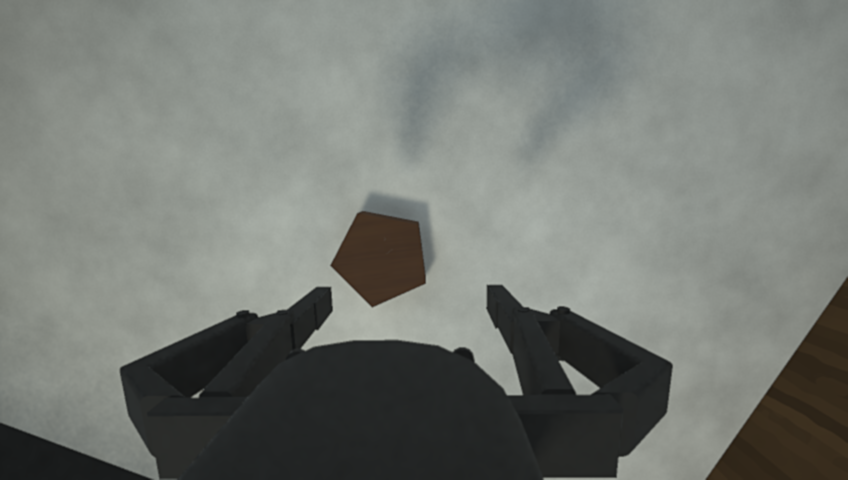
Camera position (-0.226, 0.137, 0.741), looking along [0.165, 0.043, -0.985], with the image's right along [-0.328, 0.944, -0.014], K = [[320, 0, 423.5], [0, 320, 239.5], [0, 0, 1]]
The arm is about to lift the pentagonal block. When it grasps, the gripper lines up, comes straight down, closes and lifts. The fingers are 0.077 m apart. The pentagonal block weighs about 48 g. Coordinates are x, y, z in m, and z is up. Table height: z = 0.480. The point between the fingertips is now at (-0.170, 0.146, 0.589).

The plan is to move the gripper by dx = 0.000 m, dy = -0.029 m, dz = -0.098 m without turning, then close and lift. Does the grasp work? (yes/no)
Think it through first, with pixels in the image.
Open fingertips: (334, 244) and (430, 242)
Their height above the table: 0.010 m
Way in: clear.
The fingers overlap it by 0.011 m from their tips.
Width at the pads: 0.065 m
Once gripped, the pads press on it about 20° from head-on.
Weight: about 48 g
Center of mass: (382, 256), 0.011 m horizontally from the middle of where it's gripped
The pads can hold that.
Answer: yes
